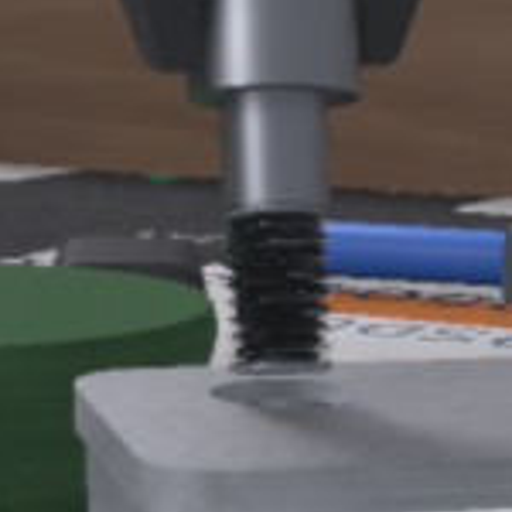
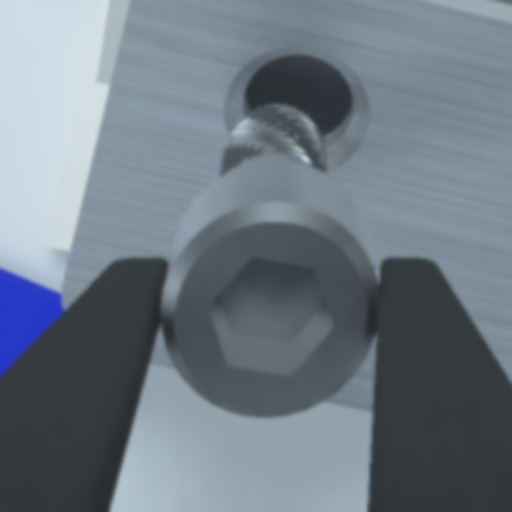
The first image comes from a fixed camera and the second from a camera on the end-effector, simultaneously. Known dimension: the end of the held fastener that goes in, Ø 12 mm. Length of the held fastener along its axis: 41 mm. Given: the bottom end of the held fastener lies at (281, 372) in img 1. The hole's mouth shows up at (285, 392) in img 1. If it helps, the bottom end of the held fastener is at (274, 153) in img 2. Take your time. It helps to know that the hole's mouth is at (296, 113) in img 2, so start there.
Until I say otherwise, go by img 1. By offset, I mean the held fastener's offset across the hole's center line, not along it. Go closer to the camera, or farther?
Farther.

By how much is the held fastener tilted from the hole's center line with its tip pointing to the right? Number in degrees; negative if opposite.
1

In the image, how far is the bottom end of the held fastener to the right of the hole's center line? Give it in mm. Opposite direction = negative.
-0.5

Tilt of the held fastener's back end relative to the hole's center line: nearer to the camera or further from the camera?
further

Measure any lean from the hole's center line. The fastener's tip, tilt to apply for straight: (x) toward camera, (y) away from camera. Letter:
y
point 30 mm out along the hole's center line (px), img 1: (285, 114)
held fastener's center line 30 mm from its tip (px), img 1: (273, 92)
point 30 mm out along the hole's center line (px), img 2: (273, 275)
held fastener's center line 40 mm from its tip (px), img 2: (271, 312)
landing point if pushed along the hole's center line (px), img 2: (277, 139)
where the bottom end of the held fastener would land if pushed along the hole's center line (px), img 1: (281, 399)

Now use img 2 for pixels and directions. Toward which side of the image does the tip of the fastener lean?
Left
